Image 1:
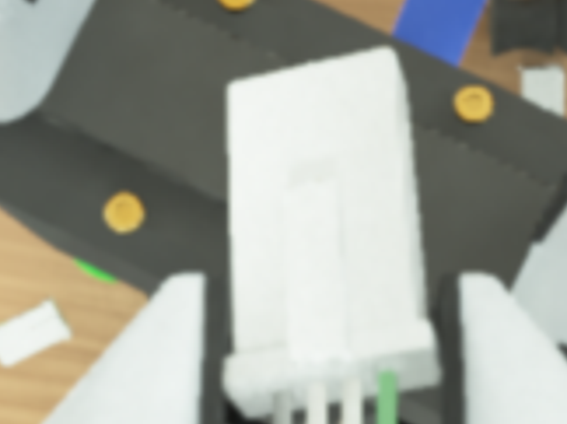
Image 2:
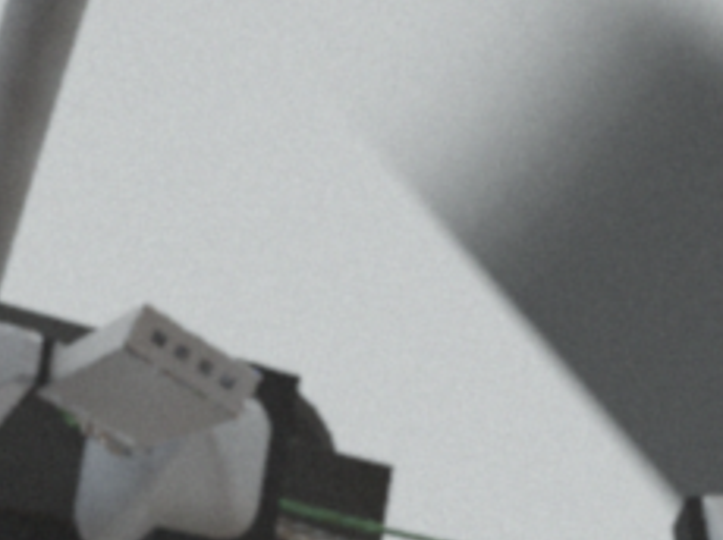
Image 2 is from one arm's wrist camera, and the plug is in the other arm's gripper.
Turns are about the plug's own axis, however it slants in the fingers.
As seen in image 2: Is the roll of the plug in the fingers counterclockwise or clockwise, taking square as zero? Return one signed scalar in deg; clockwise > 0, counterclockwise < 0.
+16
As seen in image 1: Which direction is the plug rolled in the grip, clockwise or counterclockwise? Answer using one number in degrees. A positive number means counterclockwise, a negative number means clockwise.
+16
